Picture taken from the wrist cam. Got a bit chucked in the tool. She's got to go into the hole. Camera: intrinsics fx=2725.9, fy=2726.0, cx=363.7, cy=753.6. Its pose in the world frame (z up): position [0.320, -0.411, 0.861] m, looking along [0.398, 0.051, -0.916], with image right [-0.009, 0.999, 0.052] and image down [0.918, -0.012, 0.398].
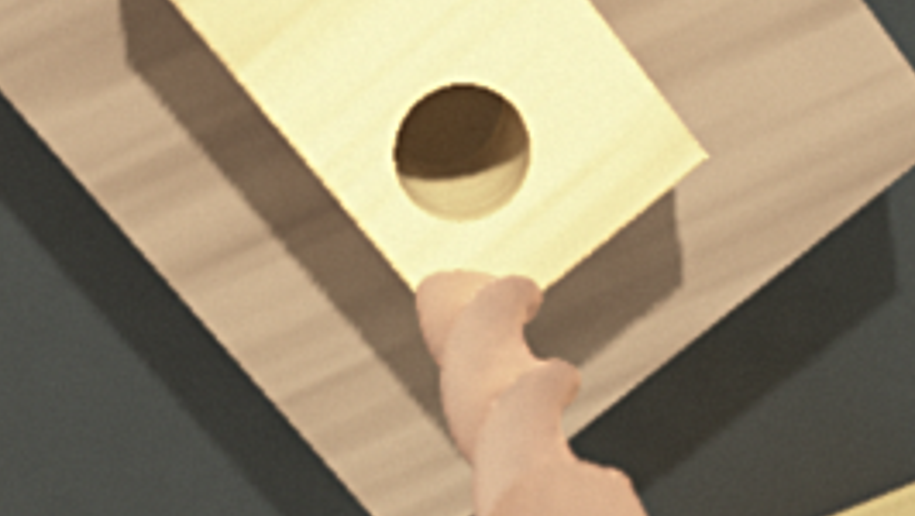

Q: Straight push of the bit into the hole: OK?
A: Not yet. Shift the bit 1.9 mm right and 5.7 mm up in the image. Then push it straight in.

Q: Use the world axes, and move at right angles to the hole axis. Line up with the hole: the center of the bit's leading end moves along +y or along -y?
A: +y

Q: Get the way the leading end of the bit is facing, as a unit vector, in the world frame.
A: [0.00, 0.00, -1.00]

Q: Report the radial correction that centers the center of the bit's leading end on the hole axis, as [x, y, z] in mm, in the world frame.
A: [-5.7, 1.8, 0.0]
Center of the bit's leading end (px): x=476, y=298
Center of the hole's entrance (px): x=462, y=153
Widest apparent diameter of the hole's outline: 142 px
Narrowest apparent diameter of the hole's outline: 137 px
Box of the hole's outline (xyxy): [392, 82, 531, 222]
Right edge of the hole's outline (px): x=531, y=152
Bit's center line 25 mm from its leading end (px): x=503, y=371

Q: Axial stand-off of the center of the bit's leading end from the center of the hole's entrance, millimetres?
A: Can't tell exactly when looking along the axis: roughly 24 to 54 mm. A side view would settle it.
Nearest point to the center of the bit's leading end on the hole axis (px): x=498, y=236
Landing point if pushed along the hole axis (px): x=443, y=208
